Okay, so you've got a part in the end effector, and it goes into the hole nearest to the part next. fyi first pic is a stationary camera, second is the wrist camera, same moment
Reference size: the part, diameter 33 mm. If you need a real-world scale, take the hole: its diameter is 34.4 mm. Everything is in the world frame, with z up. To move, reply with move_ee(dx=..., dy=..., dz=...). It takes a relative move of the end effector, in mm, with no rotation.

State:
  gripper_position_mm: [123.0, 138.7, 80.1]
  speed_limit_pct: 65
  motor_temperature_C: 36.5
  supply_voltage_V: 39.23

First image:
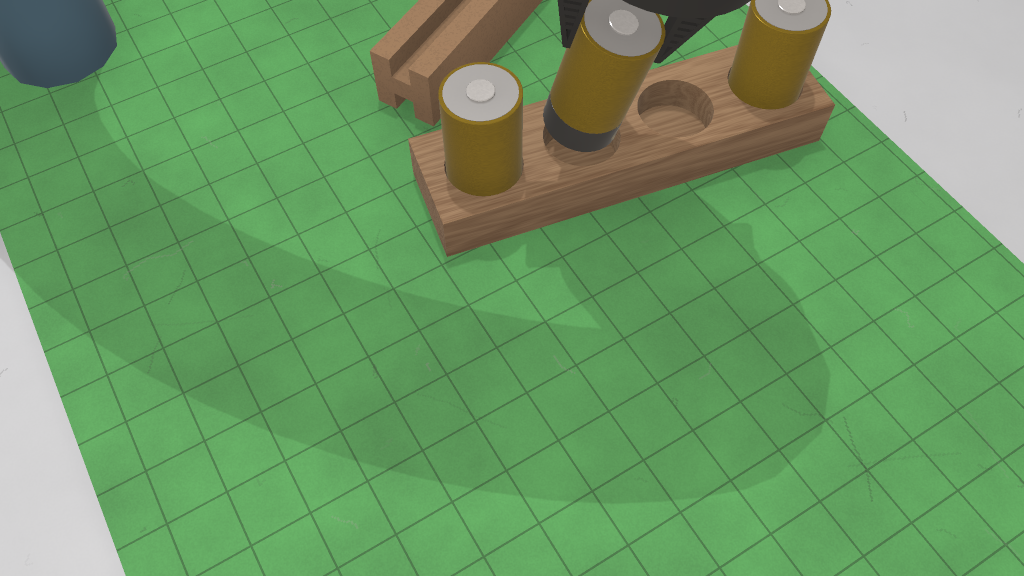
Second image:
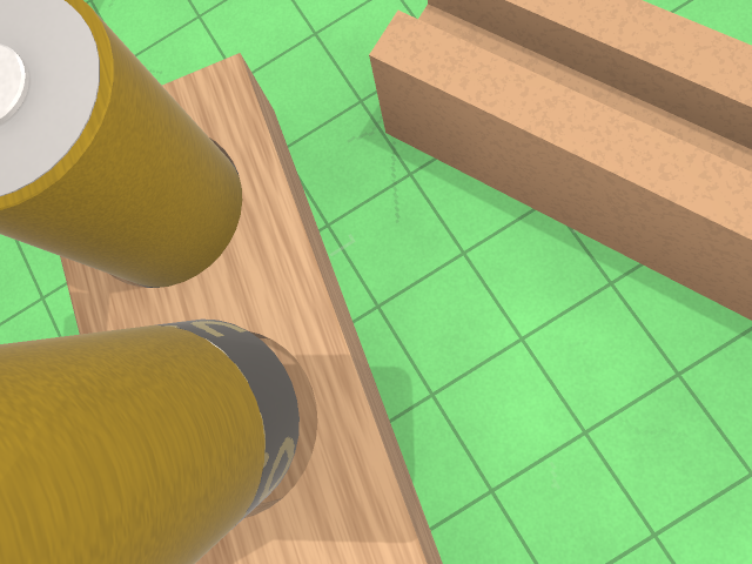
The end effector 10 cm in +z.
move_ee(dx=0.0, dy=0.0, dz=100.0)
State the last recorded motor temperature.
36.5 C
